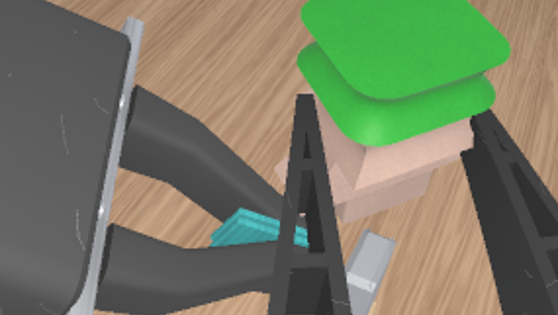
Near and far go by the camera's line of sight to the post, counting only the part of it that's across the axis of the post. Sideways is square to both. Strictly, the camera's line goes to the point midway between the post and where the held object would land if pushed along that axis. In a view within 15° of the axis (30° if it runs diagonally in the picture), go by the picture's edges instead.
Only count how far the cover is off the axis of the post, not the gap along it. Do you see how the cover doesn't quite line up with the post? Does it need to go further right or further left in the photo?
It needs to go further right.

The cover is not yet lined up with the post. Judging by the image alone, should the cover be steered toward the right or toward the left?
Toward the right

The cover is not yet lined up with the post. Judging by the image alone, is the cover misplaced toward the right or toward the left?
Toward the left

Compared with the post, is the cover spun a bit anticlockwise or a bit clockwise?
clockwise

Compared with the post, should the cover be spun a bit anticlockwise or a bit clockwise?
anticlockwise

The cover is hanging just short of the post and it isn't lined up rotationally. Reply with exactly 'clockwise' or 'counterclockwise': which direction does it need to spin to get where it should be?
counterclockwise

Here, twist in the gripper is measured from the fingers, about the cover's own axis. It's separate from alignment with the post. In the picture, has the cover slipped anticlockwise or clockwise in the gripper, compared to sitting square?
anticlockwise
